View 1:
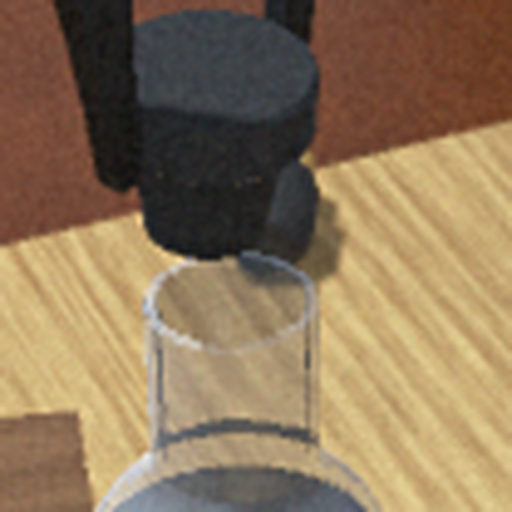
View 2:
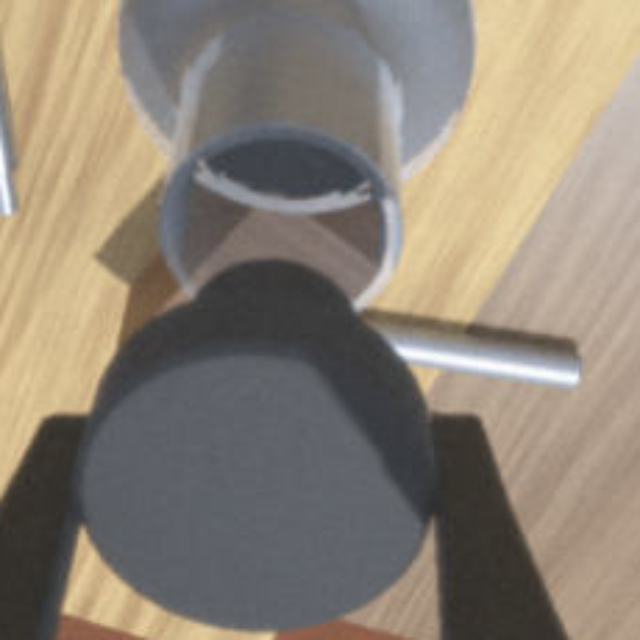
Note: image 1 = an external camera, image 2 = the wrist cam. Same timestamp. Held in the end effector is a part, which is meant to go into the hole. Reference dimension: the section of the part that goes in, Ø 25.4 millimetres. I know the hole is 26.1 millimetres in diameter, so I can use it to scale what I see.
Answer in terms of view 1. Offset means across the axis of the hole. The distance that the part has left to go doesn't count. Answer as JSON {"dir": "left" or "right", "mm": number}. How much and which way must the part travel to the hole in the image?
{"dir": "right", "mm": 4.0}

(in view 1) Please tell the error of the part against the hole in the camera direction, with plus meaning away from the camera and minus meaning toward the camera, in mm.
+4.6 mm

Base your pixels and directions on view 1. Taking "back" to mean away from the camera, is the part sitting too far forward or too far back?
too far back

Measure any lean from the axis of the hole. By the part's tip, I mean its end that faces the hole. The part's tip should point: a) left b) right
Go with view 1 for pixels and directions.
b

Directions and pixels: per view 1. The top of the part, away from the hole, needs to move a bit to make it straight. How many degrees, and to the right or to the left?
4° to the left

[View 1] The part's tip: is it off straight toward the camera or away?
Away, by 4°.

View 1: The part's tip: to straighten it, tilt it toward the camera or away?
Toward, by 4°.
